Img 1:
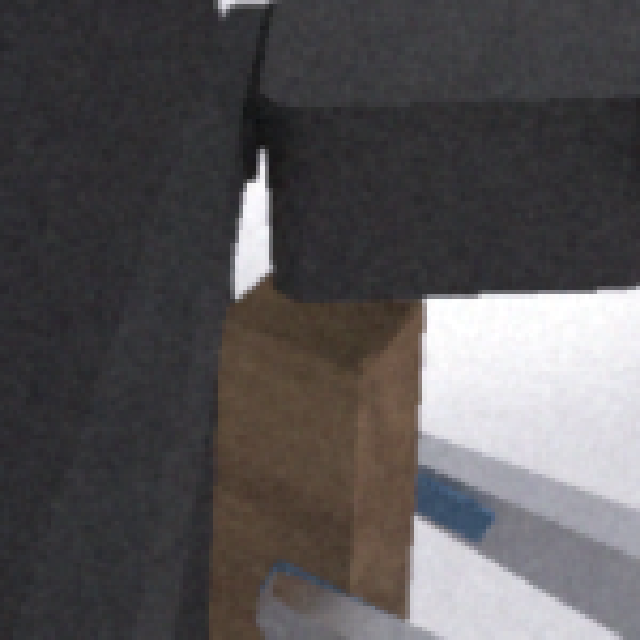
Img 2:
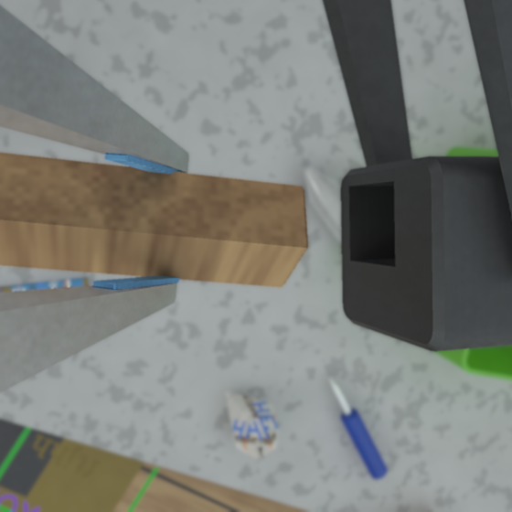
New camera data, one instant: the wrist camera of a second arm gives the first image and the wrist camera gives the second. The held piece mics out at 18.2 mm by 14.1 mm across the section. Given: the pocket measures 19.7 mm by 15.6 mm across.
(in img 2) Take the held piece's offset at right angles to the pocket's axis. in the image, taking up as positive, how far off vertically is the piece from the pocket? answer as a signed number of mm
-2.5 mm

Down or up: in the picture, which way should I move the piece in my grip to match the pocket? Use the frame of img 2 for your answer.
up

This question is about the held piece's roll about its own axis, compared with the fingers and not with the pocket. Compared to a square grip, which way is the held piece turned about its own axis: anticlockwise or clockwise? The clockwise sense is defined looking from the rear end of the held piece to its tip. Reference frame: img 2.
Anticlockwise

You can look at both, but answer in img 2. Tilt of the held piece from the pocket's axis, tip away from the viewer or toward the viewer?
Toward

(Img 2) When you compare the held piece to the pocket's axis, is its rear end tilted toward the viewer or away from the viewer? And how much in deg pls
4 degrees away

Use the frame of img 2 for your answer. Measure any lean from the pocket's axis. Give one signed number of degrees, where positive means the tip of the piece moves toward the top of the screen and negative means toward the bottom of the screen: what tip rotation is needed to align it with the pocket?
7

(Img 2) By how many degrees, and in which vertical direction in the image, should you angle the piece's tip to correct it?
7° up

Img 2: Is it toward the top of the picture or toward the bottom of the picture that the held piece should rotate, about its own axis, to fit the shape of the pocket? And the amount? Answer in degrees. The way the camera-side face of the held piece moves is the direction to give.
30 degrees down

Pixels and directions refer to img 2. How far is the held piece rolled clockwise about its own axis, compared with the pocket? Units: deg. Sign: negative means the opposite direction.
-30

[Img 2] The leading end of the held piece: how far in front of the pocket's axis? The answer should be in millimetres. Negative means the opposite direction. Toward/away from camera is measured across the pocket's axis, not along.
-11.4

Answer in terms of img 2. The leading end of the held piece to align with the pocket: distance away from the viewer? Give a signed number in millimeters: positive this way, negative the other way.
-11.4

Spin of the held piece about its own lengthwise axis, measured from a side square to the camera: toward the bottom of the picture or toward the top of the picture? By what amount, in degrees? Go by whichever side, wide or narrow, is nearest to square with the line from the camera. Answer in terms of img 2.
30 degrees up

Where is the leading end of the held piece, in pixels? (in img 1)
(325, 302)

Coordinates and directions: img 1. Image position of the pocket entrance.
(426, 228)

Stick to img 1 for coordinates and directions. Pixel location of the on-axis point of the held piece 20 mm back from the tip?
(318, 463)

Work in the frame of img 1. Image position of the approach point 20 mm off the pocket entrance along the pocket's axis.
(429, 380)

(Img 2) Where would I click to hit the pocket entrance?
(370, 223)

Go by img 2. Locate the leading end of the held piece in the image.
(294, 238)

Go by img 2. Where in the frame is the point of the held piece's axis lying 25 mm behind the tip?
(173, 227)

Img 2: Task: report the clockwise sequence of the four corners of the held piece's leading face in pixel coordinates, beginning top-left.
(304, 190), (308, 246), (284, 284), (282, 231)

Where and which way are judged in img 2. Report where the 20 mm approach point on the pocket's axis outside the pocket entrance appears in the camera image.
(273, 226)

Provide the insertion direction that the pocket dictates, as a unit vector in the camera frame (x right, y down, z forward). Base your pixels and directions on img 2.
[0.96, -0.03, 0.28]

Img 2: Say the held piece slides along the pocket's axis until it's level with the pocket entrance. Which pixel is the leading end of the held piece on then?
(346, 236)

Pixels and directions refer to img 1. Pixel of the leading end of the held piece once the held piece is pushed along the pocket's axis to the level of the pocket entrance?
(321, 213)

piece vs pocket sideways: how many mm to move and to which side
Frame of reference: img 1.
11.2 mm, right

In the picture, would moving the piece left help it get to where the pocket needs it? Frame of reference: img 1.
No
